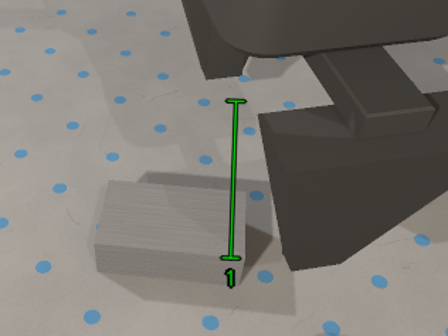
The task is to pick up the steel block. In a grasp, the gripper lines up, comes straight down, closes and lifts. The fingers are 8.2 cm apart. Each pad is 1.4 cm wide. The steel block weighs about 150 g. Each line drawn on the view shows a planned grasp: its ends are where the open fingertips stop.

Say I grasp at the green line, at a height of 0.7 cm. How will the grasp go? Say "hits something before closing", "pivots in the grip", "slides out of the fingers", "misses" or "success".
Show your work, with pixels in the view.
Open fingertips: (230, 258) and (236, 101)
Way in: a finger hits the steel block at (211, 241).
Answer: hits something before closing
